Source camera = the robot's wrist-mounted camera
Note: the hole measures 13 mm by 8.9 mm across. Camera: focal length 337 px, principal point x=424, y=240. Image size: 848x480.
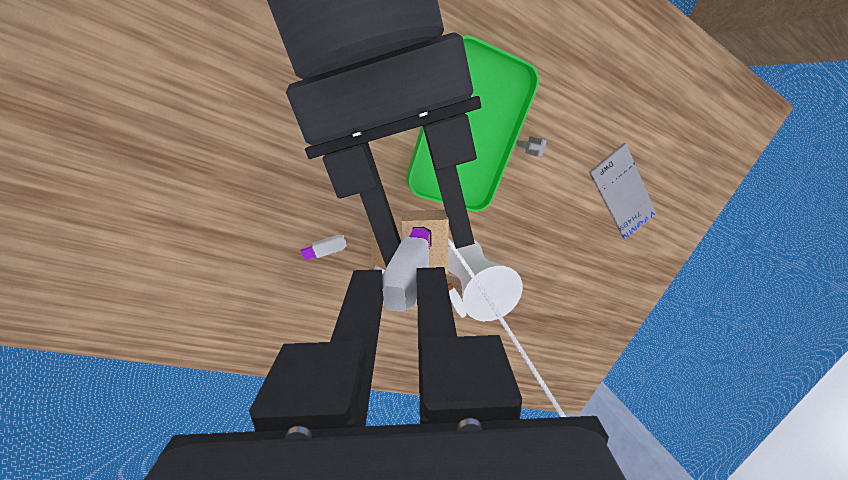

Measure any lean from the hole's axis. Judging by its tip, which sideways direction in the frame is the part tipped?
Right

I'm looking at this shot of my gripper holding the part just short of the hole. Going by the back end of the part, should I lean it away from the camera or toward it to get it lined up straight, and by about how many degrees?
Toward the camera, 4°

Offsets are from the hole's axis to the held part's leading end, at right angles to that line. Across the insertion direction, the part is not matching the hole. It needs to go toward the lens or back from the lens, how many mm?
Back from the lens, 3 mm.

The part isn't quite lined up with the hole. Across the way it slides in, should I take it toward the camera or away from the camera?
away

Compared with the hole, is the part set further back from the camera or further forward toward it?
Further forward
